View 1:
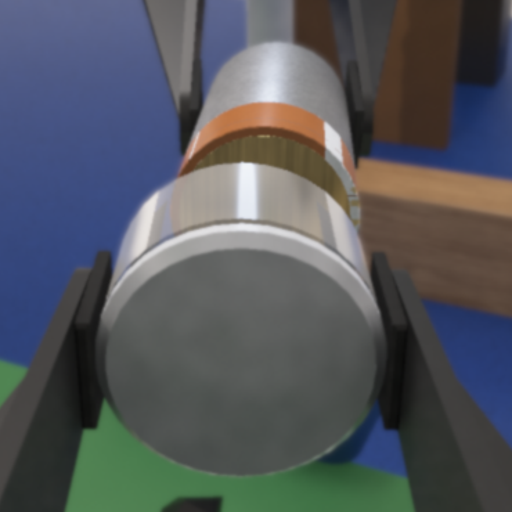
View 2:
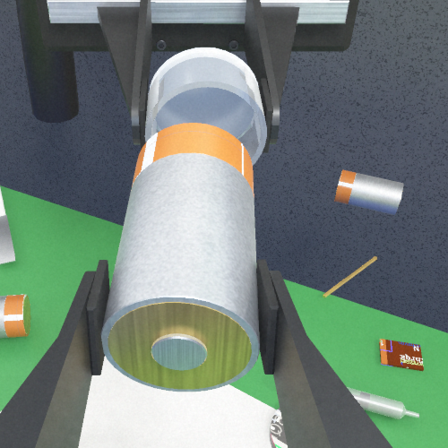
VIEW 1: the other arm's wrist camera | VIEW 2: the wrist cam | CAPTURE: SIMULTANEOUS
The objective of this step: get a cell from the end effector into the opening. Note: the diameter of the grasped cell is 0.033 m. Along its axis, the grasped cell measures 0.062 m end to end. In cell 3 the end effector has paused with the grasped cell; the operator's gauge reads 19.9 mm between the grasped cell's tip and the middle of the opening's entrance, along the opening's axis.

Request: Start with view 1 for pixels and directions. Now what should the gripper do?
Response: Swing the cell's back end 4° left, pivoting on its tip. Shift the cell 4 mm left and 1 mm away from the camera. Then push it straight in.
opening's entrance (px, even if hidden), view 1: [241, 278]
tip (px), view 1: [264, 217]
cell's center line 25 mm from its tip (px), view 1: [270, 165]
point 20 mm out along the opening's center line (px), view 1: [241, 222]
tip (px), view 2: [194, 172]
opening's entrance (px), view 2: [205, 136]
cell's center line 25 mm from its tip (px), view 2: [189, 231]
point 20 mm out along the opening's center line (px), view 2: [208, 175]
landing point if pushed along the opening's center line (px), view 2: [193, 134]
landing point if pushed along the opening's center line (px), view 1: [267, 272]
